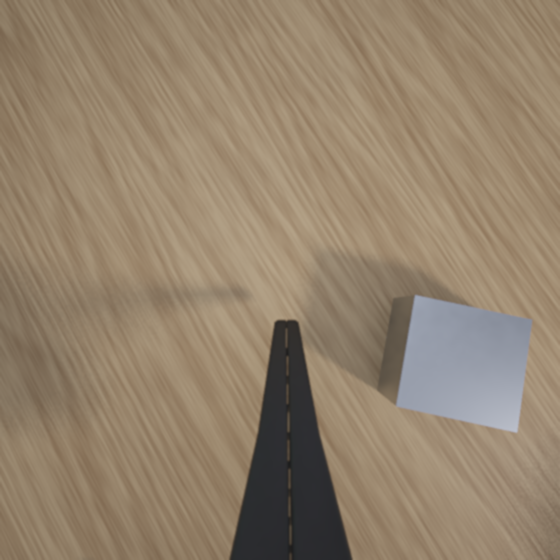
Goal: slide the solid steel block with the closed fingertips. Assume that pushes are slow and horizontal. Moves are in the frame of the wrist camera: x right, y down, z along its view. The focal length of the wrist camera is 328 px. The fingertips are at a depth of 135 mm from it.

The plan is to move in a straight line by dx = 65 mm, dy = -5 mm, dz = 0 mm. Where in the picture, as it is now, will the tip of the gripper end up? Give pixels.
(442, 309)

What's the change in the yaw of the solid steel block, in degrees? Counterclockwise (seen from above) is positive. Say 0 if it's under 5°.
-21
